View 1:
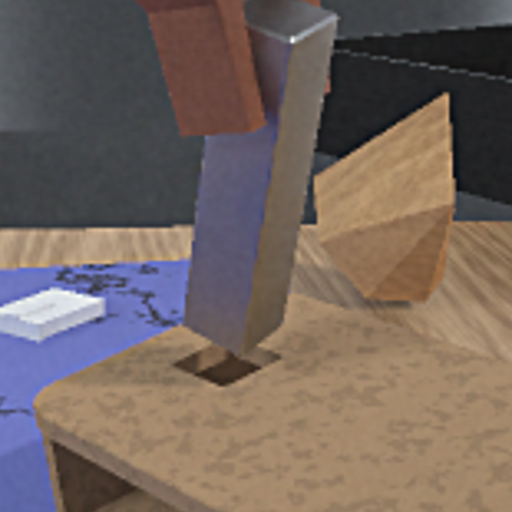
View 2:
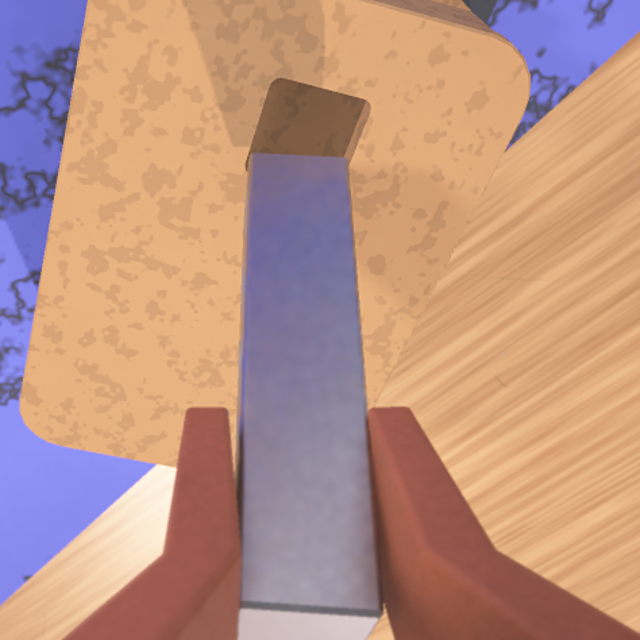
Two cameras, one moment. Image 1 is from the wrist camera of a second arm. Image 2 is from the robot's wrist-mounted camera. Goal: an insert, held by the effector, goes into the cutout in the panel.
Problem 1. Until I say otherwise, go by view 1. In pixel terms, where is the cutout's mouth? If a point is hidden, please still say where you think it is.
(227, 360)

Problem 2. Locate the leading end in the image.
(232, 326)

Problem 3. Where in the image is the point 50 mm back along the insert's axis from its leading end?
(270, 74)

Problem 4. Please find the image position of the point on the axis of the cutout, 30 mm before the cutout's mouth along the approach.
(207, 207)

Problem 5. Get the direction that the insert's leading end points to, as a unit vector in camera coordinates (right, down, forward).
[-0.04, 0.79, 0.62]

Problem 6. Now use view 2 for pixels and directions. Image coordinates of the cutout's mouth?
(306, 138)

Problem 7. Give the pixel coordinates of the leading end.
(293, 189)

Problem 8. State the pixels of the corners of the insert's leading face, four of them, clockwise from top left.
(253, 153), (344, 157), (330, 222), (247, 217)

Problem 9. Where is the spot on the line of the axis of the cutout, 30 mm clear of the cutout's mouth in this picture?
(335, 236)

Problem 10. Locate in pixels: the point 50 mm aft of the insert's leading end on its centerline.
(299, 528)

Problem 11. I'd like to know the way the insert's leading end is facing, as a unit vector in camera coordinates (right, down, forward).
[0.07, -0.80, 0.60]

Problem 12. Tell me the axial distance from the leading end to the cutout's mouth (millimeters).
8.7 mm

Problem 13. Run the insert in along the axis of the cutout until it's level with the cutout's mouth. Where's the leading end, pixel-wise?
(288, 163)

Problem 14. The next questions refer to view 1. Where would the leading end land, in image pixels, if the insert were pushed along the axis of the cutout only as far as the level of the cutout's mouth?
(237, 370)

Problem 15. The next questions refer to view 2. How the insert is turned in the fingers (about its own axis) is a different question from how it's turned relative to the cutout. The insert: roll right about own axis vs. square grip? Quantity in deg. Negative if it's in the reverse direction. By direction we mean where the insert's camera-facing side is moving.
0

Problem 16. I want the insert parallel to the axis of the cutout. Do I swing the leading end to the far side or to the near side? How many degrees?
far side, 16°

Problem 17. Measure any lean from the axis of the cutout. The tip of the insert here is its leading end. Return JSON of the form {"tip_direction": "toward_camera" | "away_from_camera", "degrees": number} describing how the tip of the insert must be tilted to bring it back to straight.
{"tip_direction": "away_from_camera", "degrees": 16}

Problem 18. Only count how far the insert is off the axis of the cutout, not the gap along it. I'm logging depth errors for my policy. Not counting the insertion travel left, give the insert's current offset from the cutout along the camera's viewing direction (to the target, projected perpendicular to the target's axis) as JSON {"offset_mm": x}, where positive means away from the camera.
{"offset_mm": 3.1}

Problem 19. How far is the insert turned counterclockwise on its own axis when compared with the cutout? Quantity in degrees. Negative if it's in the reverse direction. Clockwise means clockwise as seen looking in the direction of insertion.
13

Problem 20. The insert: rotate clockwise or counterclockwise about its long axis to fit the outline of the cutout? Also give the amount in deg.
clockwise, 13°

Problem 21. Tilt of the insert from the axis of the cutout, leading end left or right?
right

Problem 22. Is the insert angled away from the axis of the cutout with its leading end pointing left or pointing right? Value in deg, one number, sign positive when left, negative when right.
-9

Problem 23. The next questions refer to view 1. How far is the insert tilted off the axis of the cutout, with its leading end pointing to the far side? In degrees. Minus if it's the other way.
14

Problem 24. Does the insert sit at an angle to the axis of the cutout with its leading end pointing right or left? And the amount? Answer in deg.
left, 12°
